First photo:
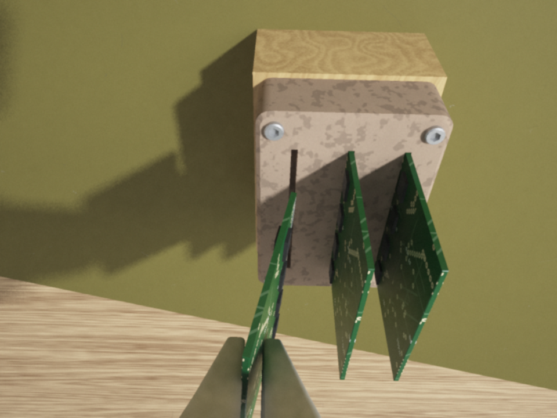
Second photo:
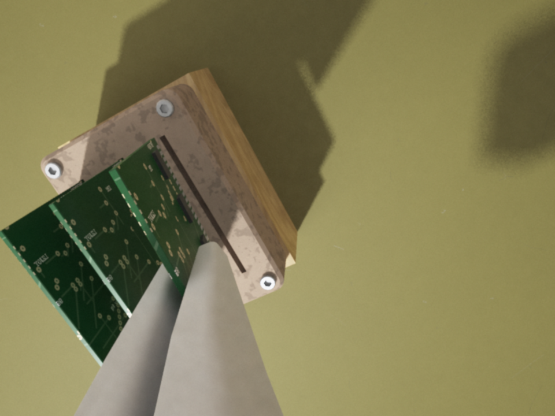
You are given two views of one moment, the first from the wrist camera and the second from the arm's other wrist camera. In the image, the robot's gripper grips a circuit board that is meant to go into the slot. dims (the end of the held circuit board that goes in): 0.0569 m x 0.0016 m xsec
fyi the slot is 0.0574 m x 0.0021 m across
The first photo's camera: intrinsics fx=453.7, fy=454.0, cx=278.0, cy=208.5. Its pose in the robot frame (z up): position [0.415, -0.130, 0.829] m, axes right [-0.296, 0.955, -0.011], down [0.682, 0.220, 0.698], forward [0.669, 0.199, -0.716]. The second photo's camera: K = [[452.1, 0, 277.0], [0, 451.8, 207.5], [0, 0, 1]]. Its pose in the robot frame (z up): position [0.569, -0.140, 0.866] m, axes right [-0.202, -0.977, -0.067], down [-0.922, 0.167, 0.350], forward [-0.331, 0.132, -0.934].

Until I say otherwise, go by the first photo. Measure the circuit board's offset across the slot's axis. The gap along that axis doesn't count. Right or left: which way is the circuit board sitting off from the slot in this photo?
left
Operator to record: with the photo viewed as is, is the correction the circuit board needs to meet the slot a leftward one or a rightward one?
Rightward
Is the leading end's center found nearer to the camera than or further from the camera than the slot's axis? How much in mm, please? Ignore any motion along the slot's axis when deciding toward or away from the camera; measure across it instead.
further, 2 mm
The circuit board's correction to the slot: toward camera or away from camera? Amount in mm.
Toward camera, 2 mm.
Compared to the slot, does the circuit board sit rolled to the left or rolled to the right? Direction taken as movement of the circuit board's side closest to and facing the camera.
right
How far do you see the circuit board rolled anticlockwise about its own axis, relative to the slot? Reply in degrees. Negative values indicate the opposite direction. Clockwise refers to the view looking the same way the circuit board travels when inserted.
-3
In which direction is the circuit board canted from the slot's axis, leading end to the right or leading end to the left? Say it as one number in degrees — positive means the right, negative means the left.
12
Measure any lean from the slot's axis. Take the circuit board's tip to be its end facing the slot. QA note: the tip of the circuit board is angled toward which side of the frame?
Right
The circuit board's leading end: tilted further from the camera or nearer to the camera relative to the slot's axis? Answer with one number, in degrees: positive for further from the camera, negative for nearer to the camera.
1
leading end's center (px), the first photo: (285, 256)
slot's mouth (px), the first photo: (290, 216)
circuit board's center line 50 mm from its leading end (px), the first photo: (243, 409)
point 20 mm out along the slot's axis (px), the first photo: (291, 261)
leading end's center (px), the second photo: (196, 219)
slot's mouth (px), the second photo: (205, 207)
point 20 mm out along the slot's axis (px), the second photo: (191, 230)
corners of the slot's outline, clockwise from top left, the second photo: (159, 138), (165, 135), (246, 270), (241, 272)
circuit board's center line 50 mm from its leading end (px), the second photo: (182, 288)
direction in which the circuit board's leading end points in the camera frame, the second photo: [-0.12, -0.26, 0.96]
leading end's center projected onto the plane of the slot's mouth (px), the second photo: (207, 201)
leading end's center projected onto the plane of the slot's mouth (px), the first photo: (285, 219)
